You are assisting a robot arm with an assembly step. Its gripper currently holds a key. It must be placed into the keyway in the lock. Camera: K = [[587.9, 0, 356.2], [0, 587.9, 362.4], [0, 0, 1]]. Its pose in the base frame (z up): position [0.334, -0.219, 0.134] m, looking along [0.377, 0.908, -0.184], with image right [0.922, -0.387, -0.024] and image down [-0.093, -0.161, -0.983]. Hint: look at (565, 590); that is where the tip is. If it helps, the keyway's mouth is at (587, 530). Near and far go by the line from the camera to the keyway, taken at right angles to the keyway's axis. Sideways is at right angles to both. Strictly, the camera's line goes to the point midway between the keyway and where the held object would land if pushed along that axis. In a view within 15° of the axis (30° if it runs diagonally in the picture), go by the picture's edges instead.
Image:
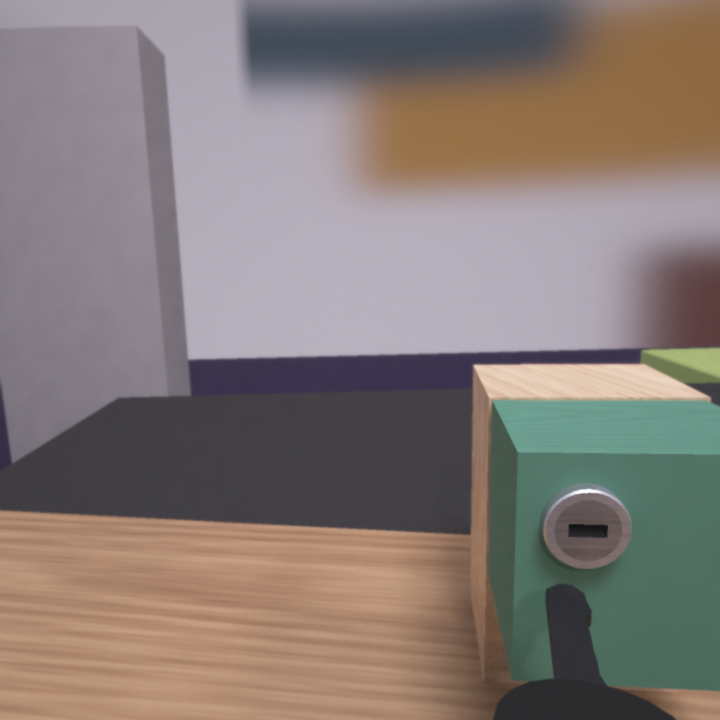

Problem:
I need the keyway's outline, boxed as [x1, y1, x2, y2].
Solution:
[568, 523, 608, 538]

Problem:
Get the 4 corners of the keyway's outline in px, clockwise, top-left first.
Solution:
(568, 523), (608, 524), (607, 538), (568, 537)

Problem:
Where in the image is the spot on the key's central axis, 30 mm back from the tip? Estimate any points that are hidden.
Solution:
(583, 686)

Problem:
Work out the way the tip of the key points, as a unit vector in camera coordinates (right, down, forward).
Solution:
[0.26, -0.10, 0.96]

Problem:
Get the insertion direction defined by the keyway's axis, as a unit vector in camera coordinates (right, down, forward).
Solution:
[0.10, -0.19, 0.98]

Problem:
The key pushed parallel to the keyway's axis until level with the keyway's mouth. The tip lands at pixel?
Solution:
(554, 564)

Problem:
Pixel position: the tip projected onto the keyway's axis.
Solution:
(602, 554)

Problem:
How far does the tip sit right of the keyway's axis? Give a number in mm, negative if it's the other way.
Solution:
-9.4

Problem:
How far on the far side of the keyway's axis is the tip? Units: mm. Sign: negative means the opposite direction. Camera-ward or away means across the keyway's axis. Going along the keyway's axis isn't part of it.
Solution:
+4.1

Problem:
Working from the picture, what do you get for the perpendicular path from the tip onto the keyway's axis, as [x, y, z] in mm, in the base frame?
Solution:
[5.7, -3.1, 7.9]

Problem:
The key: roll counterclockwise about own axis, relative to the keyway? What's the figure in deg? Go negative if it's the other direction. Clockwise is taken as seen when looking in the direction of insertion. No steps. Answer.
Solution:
-1

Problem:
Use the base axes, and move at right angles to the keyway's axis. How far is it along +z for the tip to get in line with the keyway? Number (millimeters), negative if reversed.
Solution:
+7.9

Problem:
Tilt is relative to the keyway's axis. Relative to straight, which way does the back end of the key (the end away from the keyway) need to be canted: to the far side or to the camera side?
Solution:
Far side

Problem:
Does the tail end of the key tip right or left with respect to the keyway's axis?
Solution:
left

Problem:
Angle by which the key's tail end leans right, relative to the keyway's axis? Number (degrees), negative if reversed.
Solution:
-6

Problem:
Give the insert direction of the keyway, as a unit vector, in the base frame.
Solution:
[0.48, 0.88, 0.00]

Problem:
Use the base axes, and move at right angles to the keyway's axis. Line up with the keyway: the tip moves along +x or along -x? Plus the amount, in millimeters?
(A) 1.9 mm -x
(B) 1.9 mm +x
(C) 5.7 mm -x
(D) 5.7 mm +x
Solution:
D
